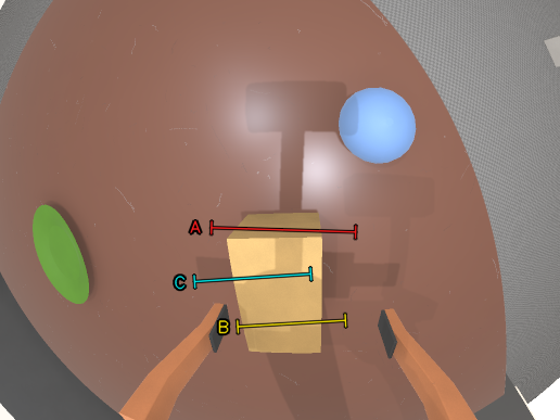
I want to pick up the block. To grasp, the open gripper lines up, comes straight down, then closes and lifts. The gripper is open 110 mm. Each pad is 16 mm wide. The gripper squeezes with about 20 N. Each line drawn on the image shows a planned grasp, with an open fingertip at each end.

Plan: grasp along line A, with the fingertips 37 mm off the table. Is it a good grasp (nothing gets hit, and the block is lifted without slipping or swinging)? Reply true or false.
true
